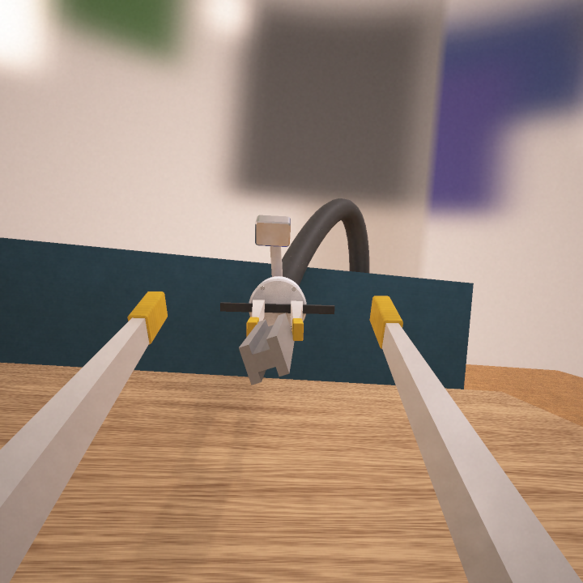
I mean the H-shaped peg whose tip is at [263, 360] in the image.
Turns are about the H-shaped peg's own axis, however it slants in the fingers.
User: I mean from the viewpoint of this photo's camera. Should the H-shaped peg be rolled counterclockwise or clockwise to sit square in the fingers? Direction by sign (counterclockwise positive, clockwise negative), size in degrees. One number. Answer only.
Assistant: -20

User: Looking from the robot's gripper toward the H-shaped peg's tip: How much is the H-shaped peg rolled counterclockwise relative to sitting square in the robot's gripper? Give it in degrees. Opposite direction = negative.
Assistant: -20

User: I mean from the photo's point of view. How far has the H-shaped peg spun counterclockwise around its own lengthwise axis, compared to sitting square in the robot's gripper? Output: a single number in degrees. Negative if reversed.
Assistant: 20

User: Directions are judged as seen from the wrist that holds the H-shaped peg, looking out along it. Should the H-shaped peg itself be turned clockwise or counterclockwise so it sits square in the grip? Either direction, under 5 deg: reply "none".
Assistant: Counterclockwise
